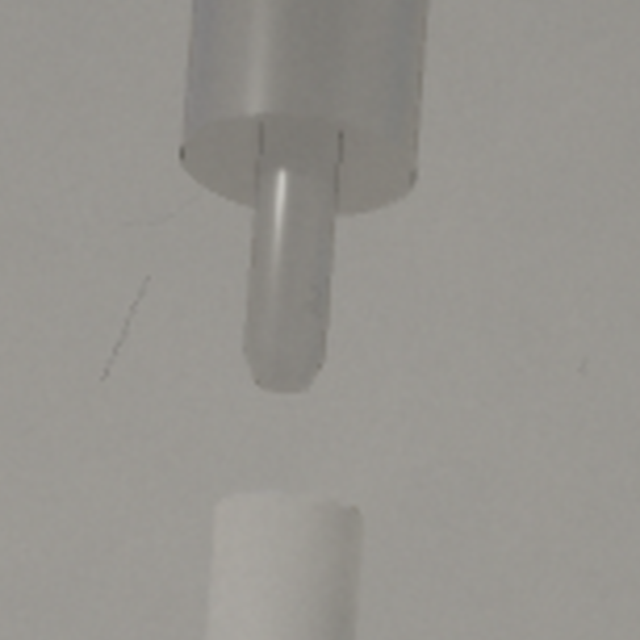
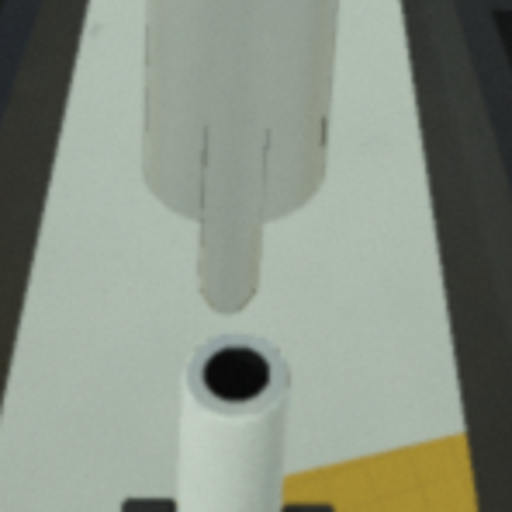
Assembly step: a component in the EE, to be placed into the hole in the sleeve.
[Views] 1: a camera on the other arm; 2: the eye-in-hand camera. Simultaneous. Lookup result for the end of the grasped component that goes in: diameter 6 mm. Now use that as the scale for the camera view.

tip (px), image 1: (282, 386)
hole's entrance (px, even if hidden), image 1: (290, 507)
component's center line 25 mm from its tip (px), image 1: (307, 51)
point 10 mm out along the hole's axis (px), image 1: (300, 372)
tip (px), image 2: (227, 299)
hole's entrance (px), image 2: (236, 373)
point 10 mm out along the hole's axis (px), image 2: (241, 292)
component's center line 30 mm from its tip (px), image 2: (241, 33)
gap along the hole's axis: 8.9 mm
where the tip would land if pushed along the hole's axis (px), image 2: (223, 371)
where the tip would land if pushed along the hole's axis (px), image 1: (273, 506)
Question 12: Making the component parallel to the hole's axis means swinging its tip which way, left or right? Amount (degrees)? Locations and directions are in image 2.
0.0°
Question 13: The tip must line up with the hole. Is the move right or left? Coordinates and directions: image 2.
right
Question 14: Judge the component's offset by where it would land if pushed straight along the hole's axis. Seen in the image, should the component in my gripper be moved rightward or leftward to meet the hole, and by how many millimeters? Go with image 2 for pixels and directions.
Rightward, 1.3 mm
